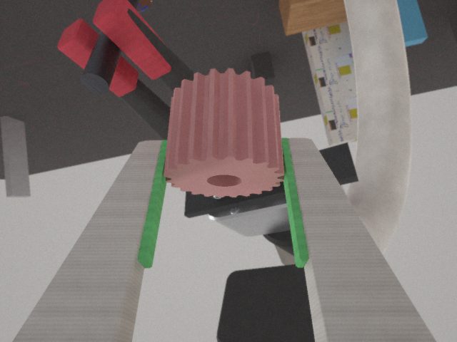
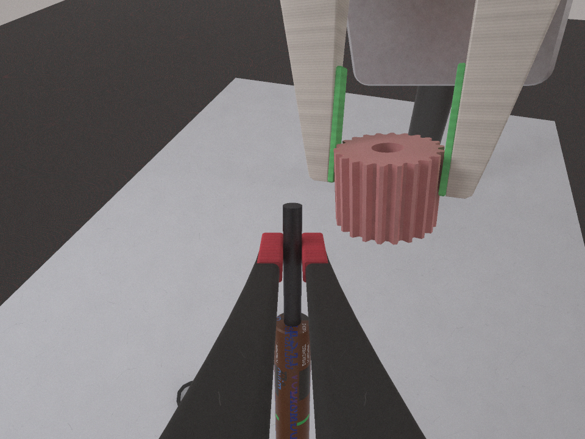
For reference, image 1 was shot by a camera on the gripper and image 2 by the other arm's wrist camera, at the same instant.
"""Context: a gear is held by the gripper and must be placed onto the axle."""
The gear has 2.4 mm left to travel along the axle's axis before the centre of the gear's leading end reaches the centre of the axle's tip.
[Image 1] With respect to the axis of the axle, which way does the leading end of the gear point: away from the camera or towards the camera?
Towards

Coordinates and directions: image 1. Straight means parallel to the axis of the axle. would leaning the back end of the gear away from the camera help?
no

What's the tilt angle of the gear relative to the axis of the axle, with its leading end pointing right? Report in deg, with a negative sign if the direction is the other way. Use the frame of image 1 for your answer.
-3.2

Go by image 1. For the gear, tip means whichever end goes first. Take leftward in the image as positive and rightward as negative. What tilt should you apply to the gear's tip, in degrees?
-3.2°

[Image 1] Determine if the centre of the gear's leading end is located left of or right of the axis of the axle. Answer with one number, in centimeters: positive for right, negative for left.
3.07

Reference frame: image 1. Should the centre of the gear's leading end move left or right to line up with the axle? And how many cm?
Left, 3.07 cm

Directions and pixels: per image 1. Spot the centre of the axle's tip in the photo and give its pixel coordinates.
(94, 84)

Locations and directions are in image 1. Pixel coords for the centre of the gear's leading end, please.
(225, 106)

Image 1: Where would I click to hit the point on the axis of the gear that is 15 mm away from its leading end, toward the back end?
(224, 161)

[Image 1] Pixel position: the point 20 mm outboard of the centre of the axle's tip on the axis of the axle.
(68, 153)

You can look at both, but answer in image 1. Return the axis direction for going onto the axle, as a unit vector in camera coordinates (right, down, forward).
[0.00, -0.85, 0.52]

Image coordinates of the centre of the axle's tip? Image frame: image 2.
(292, 205)

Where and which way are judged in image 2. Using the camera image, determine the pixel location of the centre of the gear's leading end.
(384, 218)

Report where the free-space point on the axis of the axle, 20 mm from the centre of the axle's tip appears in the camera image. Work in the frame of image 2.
(292, 142)

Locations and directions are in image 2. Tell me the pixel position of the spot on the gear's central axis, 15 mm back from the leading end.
(386, 165)

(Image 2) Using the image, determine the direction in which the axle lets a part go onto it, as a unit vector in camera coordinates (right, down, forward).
[0.00, 0.94, 0.34]

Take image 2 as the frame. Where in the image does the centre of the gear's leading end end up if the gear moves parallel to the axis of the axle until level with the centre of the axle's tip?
(383, 226)

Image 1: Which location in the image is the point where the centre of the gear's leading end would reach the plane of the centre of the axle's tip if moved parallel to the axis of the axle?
(225, 99)

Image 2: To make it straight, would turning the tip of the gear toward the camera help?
Yes

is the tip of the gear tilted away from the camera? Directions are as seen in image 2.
yes
